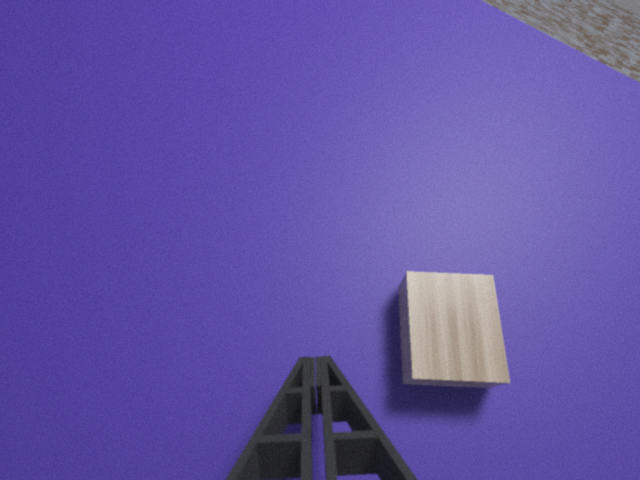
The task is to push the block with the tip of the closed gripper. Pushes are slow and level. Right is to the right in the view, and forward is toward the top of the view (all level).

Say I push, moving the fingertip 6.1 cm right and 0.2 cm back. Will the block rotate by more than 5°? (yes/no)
yes

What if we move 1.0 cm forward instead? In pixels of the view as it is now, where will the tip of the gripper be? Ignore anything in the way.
(315, 345)

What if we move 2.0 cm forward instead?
(315, 323)

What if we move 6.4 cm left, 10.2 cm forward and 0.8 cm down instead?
(202, 180)
